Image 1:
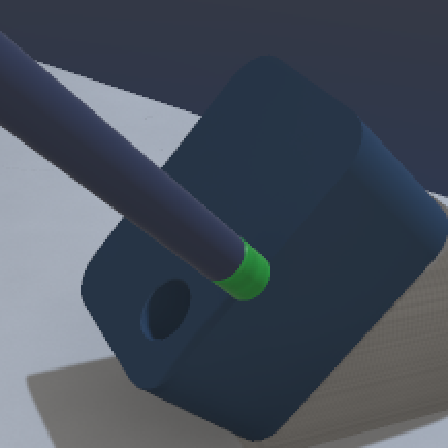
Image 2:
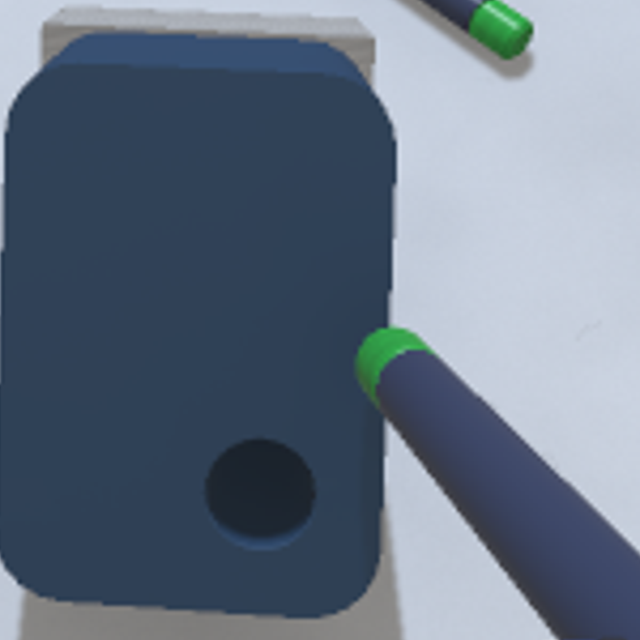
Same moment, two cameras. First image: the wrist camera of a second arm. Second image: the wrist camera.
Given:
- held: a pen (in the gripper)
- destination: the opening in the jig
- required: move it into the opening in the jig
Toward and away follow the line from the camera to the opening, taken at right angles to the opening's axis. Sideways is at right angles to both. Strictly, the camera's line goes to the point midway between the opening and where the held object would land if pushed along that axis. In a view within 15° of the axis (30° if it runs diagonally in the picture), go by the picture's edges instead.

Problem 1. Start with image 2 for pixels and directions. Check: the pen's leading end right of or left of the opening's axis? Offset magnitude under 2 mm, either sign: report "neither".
Right
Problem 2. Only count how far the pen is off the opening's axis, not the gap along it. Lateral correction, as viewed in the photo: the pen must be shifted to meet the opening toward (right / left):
Left
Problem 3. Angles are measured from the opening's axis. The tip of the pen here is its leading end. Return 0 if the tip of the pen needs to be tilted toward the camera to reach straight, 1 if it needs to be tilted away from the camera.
0
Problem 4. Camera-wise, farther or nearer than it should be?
Nearer
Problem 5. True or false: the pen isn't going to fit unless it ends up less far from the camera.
False
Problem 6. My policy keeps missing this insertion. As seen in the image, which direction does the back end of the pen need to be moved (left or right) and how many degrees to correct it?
Left, 9 degrees
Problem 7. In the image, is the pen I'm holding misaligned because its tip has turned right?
No
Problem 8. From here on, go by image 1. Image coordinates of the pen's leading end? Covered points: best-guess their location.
(251, 279)
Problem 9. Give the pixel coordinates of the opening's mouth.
(165, 309)
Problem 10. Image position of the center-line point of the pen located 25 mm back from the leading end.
(172, 216)
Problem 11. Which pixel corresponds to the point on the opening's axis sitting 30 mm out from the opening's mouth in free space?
(46, 238)
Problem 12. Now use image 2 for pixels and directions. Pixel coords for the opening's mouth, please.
(260, 494)
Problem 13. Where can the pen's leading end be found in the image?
(390, 362)
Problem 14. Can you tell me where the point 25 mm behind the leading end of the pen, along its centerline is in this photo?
(459, 439)
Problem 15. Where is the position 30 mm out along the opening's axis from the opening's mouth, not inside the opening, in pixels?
(267, 636)
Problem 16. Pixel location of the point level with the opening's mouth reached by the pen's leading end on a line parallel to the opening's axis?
(390, 360)
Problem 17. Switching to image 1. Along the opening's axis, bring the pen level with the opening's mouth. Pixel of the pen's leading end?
(253, 281)
